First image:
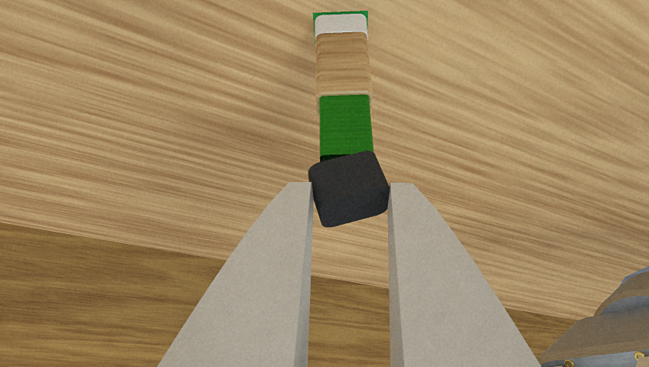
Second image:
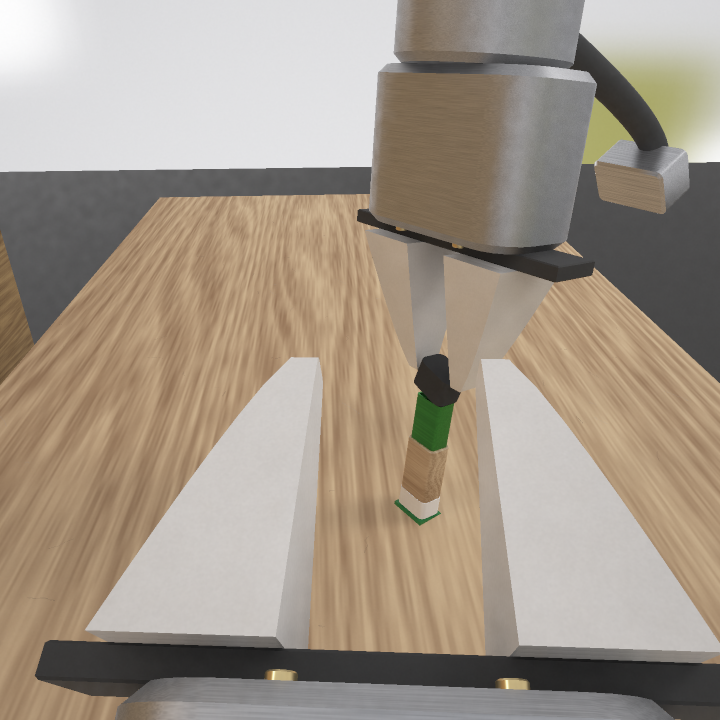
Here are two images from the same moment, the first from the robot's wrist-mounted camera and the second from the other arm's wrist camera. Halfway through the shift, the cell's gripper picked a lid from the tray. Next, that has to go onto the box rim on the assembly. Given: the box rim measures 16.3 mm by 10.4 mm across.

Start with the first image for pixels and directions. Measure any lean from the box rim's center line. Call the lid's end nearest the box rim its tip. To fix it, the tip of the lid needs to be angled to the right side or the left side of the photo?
It needs to be angled to the right side.
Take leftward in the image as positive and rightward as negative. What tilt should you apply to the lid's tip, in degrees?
-15°
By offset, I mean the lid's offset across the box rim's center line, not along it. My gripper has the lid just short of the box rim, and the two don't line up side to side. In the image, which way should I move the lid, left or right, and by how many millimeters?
Right, 2 mm
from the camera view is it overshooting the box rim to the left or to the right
to the left
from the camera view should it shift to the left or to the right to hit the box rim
to the right
